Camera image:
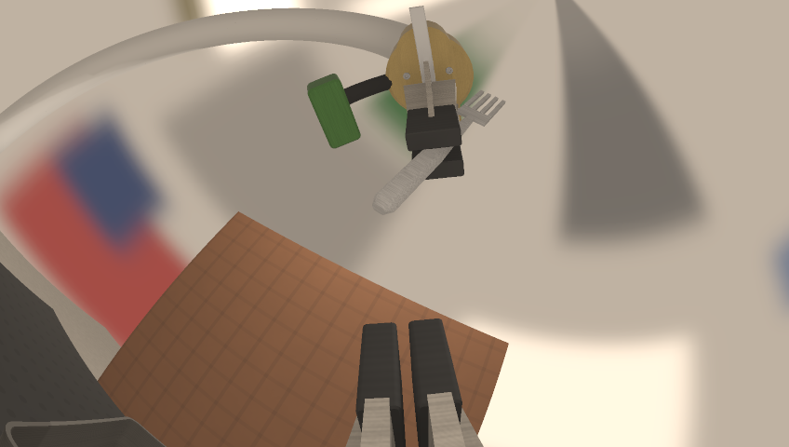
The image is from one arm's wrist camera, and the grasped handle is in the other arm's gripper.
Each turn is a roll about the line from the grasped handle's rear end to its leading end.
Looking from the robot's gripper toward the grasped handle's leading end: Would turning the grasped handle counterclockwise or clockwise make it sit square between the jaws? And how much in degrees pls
Clockwise, 19°
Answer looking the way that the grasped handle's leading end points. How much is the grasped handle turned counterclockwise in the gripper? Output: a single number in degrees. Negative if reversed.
19
